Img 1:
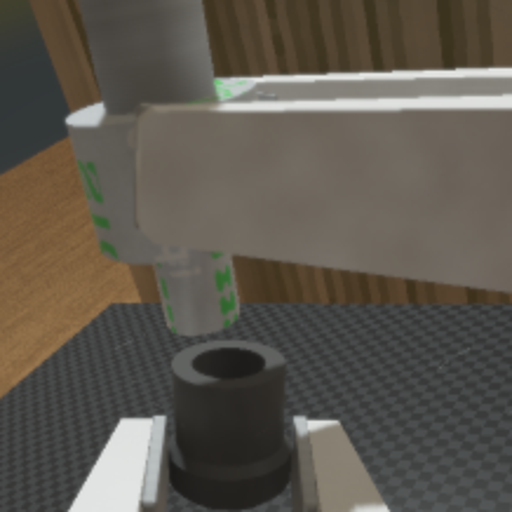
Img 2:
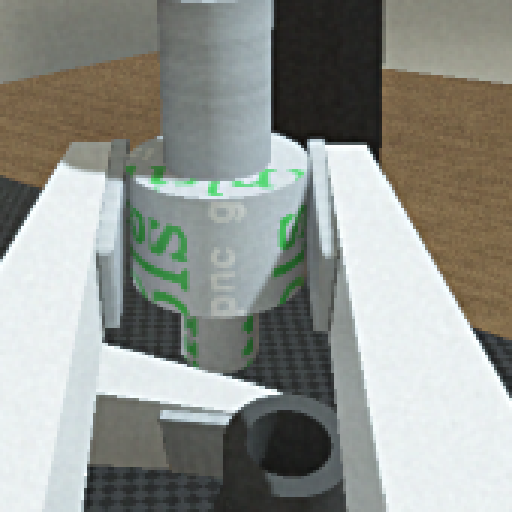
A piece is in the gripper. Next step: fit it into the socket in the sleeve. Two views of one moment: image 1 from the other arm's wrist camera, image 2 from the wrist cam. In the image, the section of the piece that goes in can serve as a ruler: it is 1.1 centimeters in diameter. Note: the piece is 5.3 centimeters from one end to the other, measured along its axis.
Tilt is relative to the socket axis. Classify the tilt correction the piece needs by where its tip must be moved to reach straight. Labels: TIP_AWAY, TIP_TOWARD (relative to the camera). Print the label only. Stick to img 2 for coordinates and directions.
TIP_AWAY
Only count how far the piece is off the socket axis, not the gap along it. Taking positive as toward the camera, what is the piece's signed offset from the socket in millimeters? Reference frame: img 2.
-5.2 mm
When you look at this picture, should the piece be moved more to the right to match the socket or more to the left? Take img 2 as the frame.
right
